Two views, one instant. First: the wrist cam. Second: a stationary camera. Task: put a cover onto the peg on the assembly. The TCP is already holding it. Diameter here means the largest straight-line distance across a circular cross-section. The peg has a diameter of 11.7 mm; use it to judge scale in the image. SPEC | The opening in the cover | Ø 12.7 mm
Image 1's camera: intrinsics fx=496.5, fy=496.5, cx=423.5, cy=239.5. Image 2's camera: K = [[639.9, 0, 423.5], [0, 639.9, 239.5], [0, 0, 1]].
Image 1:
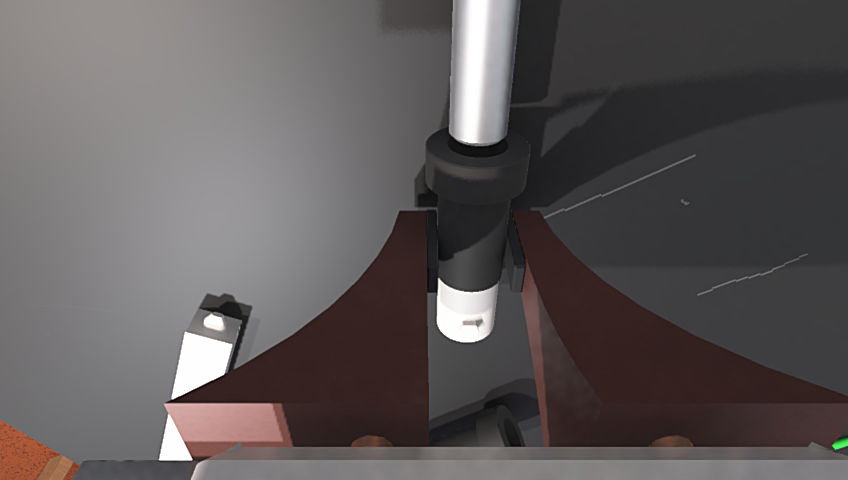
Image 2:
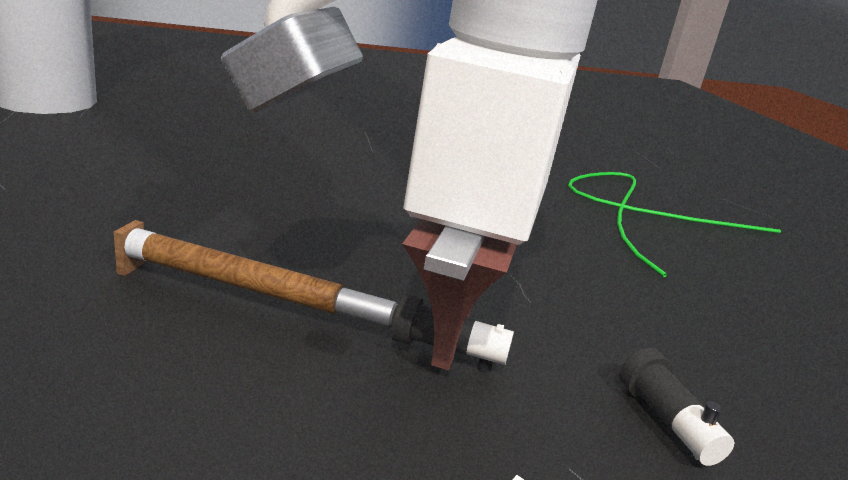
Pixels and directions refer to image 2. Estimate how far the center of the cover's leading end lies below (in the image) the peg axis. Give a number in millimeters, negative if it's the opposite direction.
0.2

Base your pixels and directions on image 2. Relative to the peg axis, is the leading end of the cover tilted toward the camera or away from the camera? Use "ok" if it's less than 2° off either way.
ok
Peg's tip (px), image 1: (477, 135)
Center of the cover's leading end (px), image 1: (477, 143)
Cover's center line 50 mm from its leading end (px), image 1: (465, 318)
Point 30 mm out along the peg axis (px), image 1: (469, 253)
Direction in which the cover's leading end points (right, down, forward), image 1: [0.00, -0.81, -0.58]
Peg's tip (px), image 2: (394, 315)
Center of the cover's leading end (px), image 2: (399, 316)
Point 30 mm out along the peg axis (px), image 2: (458, 333)
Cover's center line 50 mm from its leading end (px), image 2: (507, 347)
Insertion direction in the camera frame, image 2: [-0.95, -0.24, 0.19]
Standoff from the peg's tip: 1.9 mm
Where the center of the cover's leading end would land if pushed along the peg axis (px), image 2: (394, 315)
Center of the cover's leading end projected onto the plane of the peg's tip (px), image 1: (478, 135)
